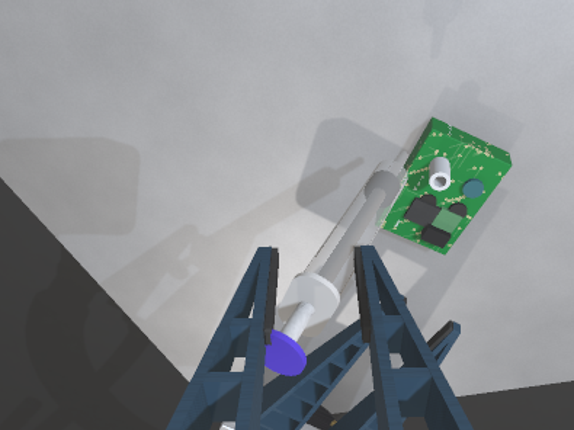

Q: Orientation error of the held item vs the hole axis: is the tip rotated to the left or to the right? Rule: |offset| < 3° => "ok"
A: right
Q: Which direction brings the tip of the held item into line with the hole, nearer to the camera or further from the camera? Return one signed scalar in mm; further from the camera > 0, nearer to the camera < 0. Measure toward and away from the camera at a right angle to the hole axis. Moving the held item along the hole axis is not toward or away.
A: 11
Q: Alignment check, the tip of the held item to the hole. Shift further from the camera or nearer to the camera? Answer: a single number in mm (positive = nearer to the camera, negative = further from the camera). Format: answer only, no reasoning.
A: -11
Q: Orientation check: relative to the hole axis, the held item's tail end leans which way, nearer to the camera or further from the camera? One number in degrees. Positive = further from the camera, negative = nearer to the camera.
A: 1
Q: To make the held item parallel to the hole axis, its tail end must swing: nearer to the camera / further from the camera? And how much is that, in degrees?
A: nearer, 1°
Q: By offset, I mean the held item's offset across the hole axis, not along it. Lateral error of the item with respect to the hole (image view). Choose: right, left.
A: Left
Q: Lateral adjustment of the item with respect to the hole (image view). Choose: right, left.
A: Right
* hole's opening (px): [440, 181]
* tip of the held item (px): [403, 155]
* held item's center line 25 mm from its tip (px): [379, 193]
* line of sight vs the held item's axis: 33°
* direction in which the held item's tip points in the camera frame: [0.40, -0.61, 0.68]
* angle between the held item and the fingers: 26°
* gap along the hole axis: 2 mm
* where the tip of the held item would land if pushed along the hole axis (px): [404, 152]
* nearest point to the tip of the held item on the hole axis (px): [440, 184]
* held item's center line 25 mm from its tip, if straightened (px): [400, 194]
